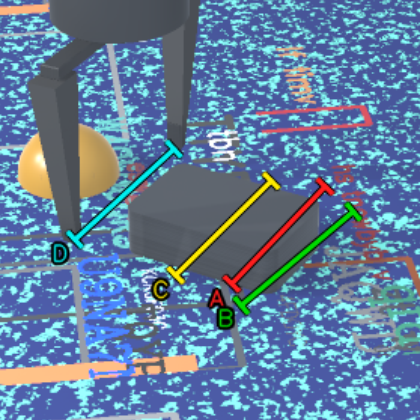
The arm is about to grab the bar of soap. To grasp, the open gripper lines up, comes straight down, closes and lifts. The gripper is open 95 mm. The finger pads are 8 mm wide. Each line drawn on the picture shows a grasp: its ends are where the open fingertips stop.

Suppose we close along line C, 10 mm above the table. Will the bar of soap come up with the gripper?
Yes.
